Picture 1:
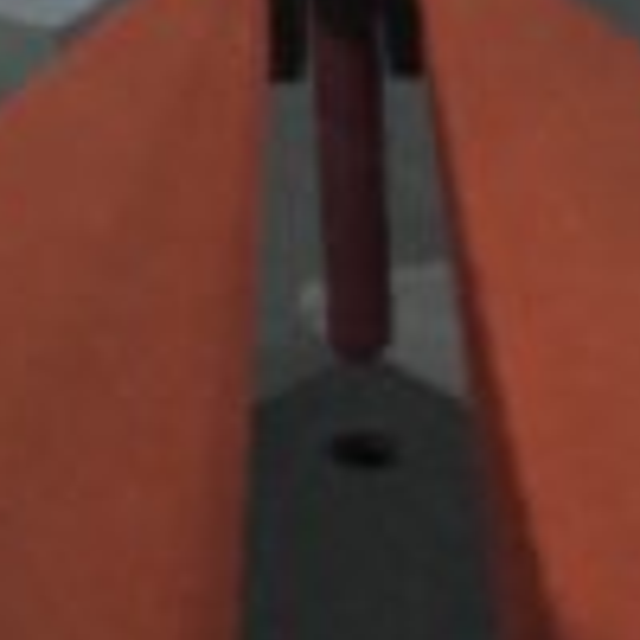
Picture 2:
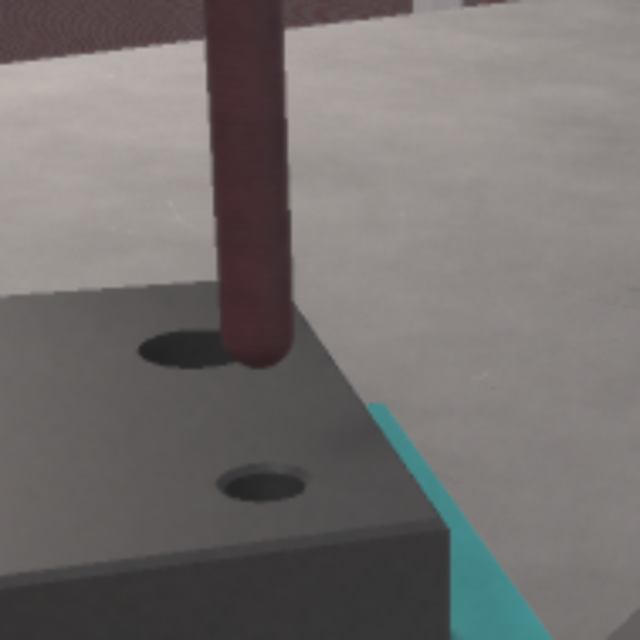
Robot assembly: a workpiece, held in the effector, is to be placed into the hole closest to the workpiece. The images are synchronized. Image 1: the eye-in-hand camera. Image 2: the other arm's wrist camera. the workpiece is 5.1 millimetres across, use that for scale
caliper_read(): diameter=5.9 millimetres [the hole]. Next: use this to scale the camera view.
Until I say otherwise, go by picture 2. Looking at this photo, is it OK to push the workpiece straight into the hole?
Yes. It's lined up and straight, so slide it straight in.
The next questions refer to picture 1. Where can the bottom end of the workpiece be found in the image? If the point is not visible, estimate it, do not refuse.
(361, 357)
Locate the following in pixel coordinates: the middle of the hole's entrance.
(365, 443)
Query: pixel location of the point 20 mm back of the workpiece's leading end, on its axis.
(351, 149)
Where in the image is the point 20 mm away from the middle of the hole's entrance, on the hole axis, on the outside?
(357, 249)
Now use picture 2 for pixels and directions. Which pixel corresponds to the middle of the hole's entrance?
(264, 481)
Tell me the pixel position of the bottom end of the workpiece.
(259, 366)
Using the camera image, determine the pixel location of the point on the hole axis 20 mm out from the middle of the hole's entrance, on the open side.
(251, 220)
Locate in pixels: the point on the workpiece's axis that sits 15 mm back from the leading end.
(250, 160)
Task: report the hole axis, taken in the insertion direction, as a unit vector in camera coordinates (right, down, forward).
[-0.06, 0.91, 0.41]
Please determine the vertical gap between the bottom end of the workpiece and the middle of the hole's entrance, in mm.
9.2
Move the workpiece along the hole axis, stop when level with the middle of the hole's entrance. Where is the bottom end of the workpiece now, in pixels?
(265, 482)
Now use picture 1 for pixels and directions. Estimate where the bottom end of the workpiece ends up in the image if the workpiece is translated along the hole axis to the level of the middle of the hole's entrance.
(365, 443)
